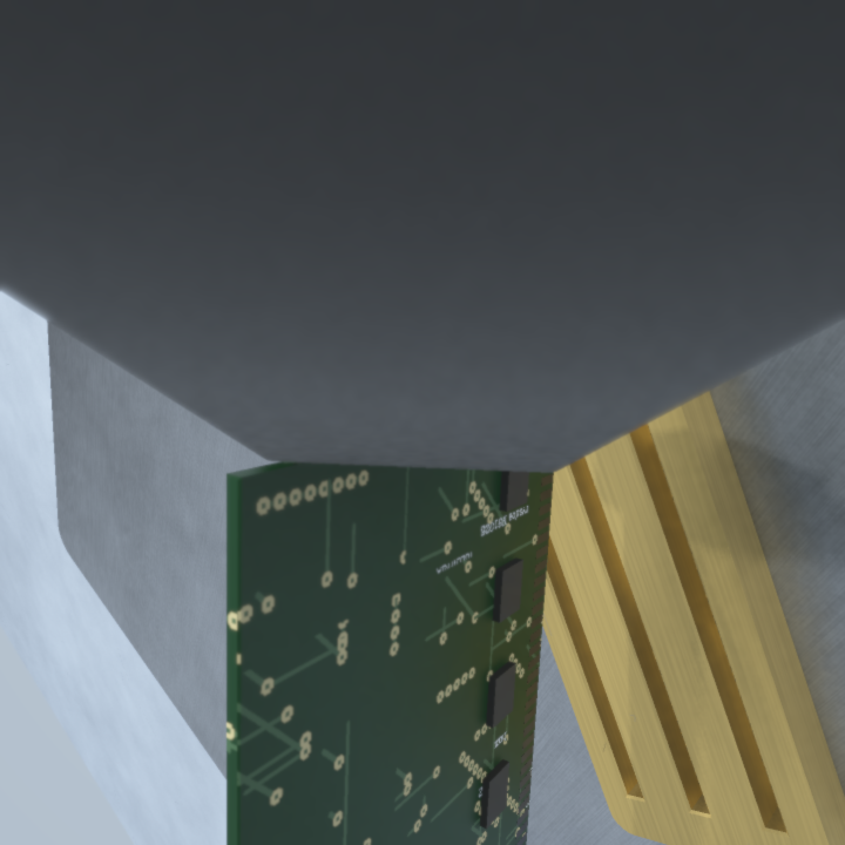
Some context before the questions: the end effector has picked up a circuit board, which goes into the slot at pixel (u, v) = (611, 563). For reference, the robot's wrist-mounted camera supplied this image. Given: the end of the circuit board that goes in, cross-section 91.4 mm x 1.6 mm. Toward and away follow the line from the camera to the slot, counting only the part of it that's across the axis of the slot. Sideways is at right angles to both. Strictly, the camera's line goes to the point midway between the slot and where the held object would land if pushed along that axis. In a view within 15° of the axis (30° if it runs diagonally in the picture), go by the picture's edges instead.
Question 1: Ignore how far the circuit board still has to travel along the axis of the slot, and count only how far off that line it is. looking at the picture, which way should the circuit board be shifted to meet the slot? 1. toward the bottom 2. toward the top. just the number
2
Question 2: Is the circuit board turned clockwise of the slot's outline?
Yes.
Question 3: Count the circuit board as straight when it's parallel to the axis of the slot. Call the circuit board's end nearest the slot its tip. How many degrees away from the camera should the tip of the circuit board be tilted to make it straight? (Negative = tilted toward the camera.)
-17°
